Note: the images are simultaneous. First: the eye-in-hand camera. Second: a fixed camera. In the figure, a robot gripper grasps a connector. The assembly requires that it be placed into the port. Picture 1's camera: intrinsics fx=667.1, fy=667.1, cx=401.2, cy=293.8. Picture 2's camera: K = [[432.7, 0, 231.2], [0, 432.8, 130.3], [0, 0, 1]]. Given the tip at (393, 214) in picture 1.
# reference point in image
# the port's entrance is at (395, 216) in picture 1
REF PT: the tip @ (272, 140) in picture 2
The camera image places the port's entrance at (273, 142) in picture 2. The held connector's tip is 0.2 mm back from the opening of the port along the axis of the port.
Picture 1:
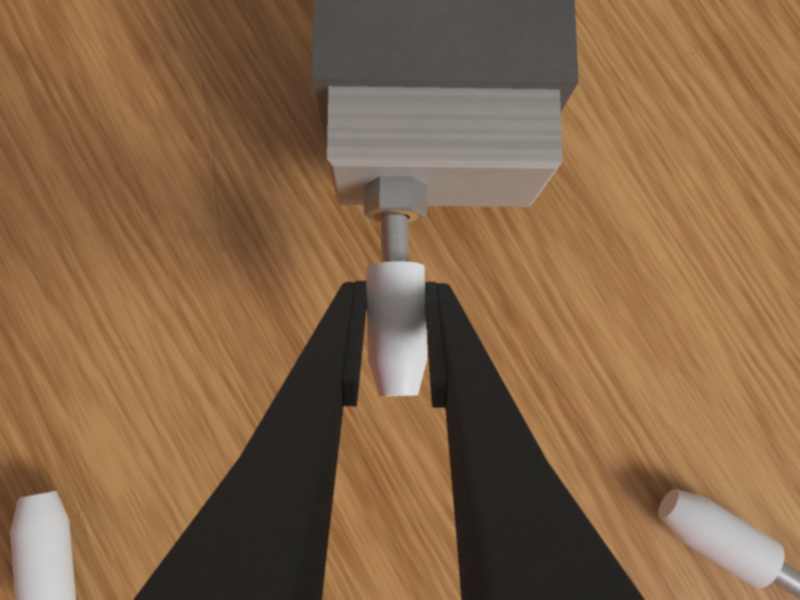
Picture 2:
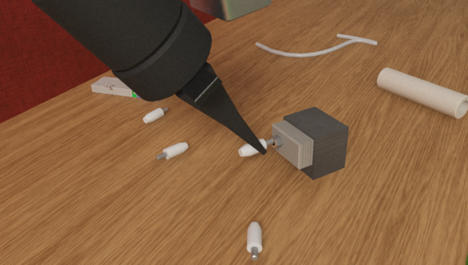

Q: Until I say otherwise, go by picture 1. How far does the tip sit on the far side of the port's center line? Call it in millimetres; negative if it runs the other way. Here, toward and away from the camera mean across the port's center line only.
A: -2.3
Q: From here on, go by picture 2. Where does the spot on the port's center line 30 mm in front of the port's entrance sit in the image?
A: (246, 152)
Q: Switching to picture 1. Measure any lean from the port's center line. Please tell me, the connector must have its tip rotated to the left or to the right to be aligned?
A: To the right.
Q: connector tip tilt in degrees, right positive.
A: -1.6
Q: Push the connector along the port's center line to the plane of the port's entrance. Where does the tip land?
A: (393, 213)
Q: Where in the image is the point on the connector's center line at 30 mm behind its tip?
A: (397, 362)
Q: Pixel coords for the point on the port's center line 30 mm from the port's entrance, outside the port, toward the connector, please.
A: (395, 361)
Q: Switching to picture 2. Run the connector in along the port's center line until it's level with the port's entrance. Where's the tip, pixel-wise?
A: (273, 140)
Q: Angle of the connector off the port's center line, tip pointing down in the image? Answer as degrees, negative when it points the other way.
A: -1.4
